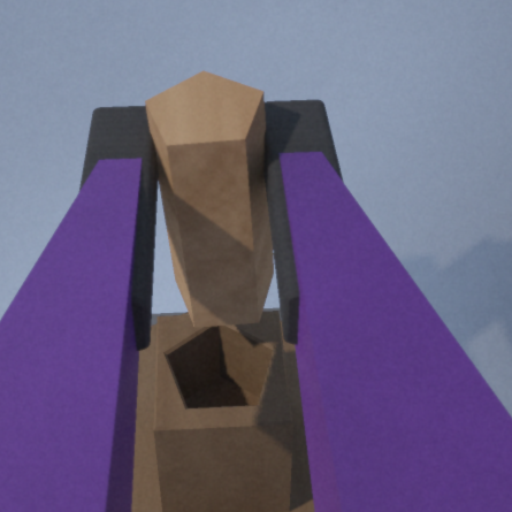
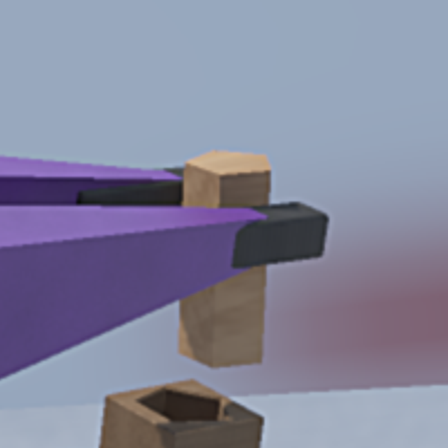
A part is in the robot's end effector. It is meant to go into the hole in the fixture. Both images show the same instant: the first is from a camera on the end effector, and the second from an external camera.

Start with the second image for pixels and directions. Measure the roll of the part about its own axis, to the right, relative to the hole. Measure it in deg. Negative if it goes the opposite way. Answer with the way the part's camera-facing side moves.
-1
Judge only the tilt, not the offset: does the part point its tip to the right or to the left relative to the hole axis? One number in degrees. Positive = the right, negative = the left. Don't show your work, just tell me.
+5
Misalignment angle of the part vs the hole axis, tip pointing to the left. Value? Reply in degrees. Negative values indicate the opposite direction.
-5
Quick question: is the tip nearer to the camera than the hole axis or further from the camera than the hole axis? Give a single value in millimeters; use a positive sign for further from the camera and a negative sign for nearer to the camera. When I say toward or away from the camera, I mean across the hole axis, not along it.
+4.2
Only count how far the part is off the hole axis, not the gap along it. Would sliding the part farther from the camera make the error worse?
Yes
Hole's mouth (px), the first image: (220,365)
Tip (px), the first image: (225,289)
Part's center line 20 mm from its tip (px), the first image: (216,210)
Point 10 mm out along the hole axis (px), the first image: (219,327)
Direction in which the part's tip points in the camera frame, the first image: [0.08, 0.79, 0.61]
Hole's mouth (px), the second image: (184,405)
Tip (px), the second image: (223,353)
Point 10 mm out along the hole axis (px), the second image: (190,360)
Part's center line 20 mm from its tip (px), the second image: (226,262)
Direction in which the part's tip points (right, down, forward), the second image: [0.01, 0.94, 0.34]
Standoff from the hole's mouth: 10.9 mm
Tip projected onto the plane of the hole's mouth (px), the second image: (216,402)
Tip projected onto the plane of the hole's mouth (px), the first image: (226,330)
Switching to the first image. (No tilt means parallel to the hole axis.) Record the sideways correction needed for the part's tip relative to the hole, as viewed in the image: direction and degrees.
Left, 3°
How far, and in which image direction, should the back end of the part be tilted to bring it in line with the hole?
3° to the right
